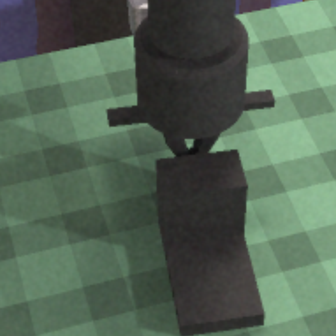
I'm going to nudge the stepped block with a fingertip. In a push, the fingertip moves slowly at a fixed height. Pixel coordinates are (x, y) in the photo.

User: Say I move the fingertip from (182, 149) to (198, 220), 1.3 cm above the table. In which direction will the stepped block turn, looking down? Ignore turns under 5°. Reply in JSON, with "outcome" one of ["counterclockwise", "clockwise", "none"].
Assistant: {"outcome": "none"}
